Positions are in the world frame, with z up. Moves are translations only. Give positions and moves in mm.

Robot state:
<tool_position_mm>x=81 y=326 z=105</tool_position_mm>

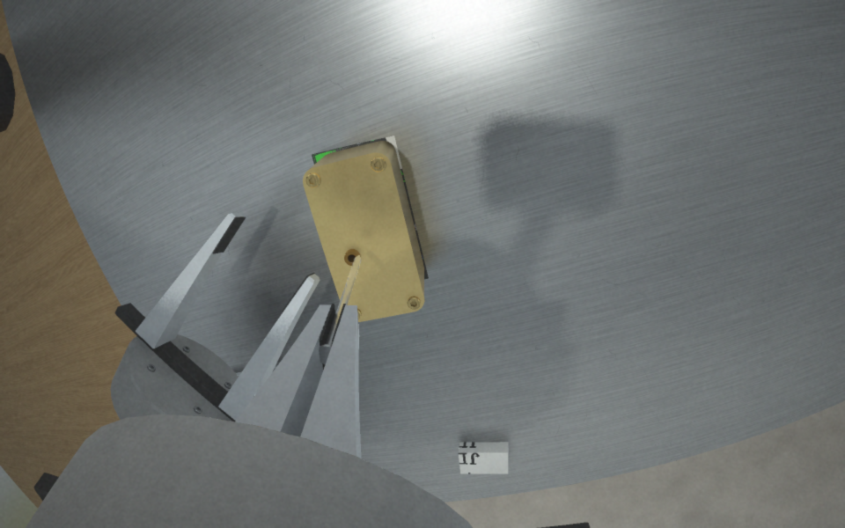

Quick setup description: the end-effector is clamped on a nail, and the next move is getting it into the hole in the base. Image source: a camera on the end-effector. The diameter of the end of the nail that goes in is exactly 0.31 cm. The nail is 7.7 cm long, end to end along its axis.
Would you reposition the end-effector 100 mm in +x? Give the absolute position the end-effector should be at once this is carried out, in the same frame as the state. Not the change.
x=181 y=326 z=105
